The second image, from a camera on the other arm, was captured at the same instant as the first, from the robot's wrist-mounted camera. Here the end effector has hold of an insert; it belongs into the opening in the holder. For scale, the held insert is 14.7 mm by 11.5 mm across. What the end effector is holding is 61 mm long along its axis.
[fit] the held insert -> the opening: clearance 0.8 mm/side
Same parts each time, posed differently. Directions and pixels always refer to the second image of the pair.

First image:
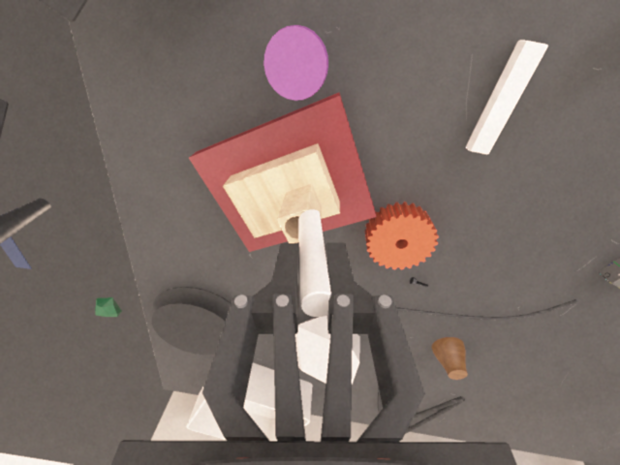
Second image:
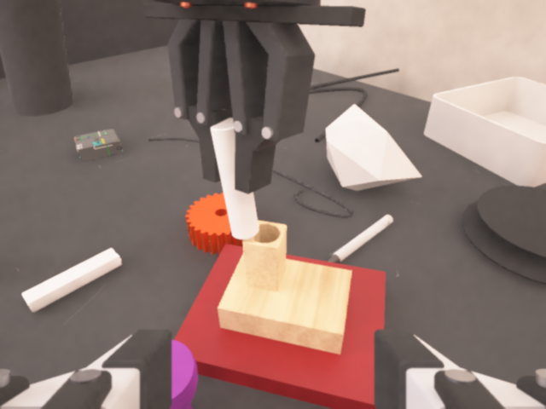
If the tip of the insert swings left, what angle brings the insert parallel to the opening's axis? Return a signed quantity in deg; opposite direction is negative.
5
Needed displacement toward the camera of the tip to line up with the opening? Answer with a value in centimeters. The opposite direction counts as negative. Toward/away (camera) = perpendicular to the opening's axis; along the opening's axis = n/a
0.0
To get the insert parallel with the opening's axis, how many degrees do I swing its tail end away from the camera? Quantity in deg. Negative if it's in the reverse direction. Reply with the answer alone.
-5
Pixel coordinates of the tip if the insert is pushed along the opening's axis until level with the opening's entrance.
(245, 234)
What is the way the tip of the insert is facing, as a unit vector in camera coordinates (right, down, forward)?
[0.11, 0.84, 0.53]

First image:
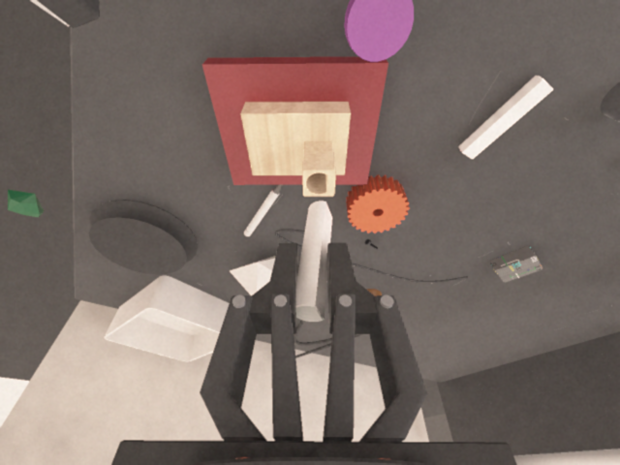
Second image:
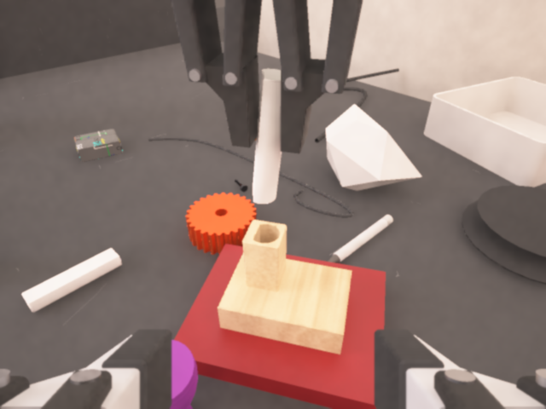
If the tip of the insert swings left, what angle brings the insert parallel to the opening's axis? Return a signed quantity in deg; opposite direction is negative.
-6
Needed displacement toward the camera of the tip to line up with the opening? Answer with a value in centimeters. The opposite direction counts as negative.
-0.1
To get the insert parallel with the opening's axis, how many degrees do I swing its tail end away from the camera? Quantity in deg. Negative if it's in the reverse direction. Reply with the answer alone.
1
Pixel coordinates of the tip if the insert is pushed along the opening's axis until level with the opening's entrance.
(262, 234)
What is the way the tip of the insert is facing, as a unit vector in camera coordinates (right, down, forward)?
[-0.10, 0.79, 0.60]

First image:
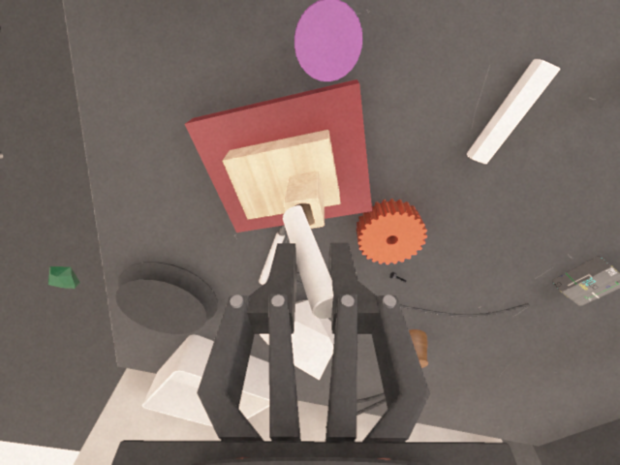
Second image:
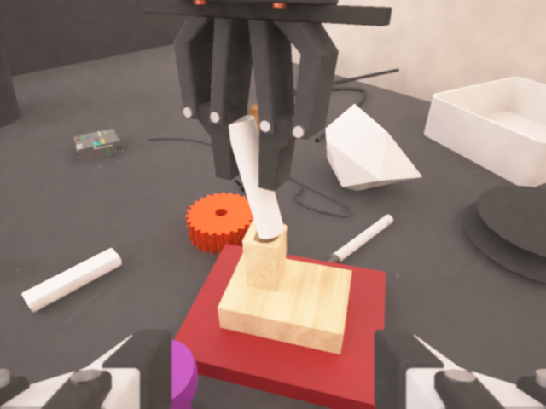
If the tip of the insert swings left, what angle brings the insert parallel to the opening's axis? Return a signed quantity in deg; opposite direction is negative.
13
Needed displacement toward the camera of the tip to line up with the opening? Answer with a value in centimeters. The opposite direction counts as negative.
-0.4
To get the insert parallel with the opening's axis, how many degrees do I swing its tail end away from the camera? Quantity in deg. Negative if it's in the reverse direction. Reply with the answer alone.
-12
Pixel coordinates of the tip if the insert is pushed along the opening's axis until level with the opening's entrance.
(270, 237)
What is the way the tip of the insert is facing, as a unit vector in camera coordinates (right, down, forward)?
[0.24, 0.88, 0.41]

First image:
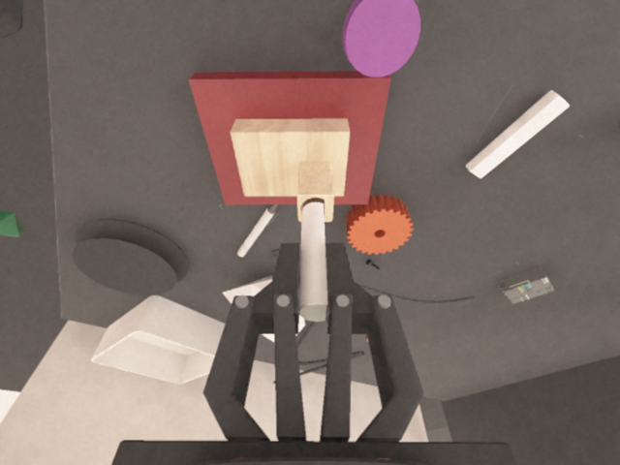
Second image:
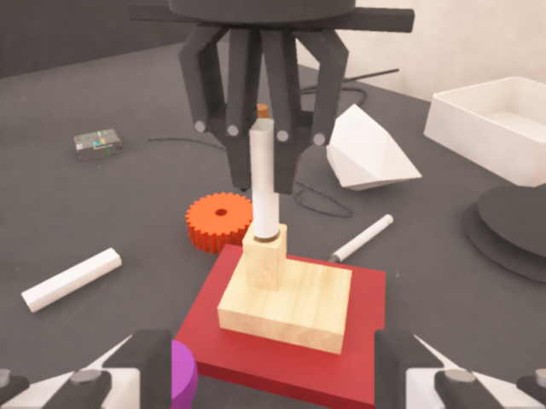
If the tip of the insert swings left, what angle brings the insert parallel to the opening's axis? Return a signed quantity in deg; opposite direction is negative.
0
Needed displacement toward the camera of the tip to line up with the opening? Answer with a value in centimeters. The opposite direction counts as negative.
0.0
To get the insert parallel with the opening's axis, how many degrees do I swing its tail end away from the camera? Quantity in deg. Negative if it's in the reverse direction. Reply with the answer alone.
0
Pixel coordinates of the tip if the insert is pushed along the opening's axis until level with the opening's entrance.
(265, 232)
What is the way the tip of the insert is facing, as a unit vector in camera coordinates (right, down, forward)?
[0.01, 0.81, 0.59]

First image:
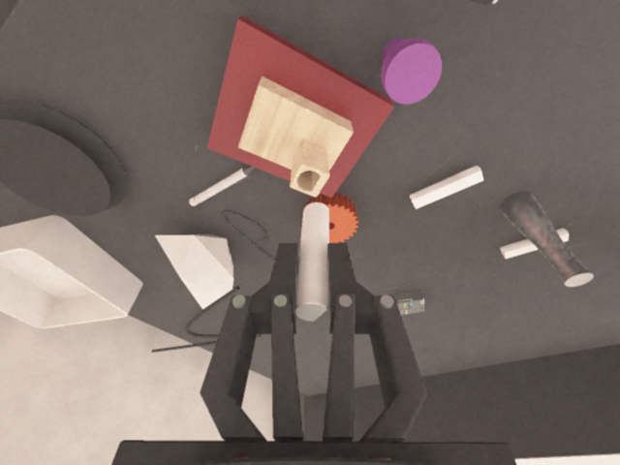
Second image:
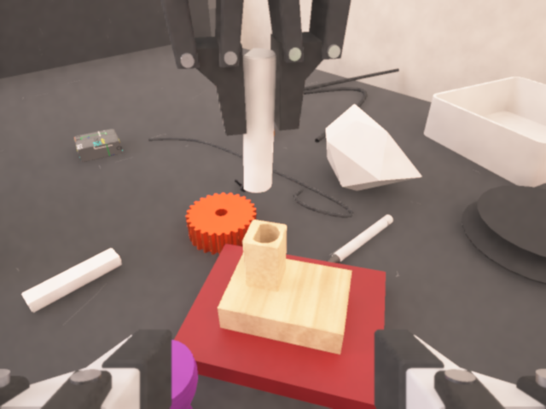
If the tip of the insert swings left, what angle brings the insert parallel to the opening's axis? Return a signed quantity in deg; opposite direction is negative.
-2
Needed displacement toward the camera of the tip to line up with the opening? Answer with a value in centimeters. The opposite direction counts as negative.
-0.4
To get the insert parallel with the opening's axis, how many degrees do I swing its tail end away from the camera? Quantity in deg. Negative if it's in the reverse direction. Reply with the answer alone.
0
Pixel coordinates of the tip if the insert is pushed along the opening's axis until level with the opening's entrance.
(258, 238)
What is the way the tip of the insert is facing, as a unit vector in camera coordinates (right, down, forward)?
[-0.04, 0.81, 0.59]

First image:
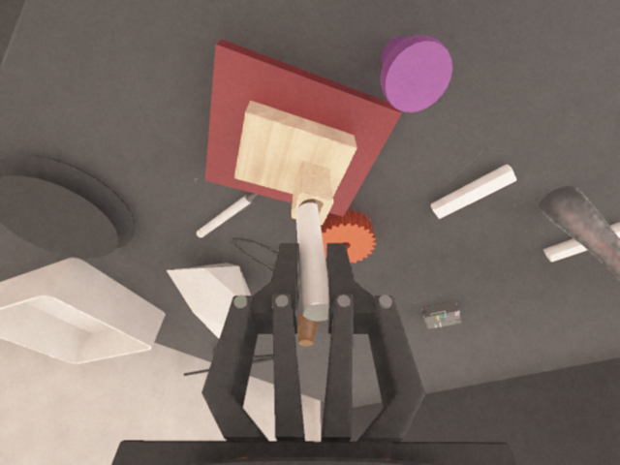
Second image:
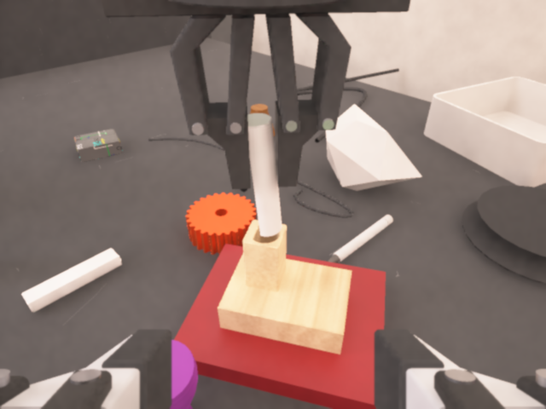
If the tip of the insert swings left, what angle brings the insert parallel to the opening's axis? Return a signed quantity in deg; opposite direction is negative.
4
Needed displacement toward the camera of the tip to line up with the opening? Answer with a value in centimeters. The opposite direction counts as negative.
-0.4
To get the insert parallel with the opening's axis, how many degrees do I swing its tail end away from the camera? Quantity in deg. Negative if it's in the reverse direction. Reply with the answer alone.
1
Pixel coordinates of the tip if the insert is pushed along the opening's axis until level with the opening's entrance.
(268, 237)
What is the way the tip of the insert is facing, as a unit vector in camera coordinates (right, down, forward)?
[0.08, 0.80, 0.60]
